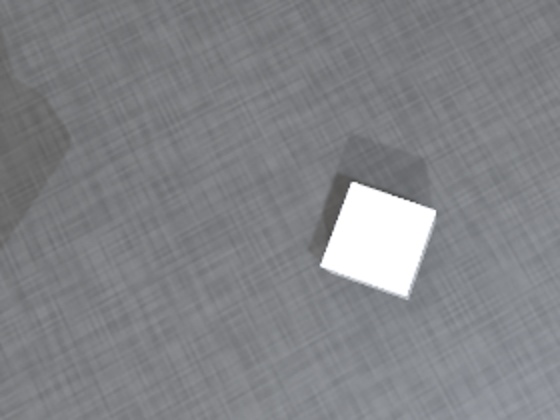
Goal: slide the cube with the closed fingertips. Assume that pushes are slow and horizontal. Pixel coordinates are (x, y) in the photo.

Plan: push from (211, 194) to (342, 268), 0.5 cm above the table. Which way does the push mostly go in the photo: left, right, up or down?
right

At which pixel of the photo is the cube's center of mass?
(381, 243)

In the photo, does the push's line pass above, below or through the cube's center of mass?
Below it

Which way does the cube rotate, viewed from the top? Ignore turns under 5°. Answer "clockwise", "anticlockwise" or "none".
anticlockwise
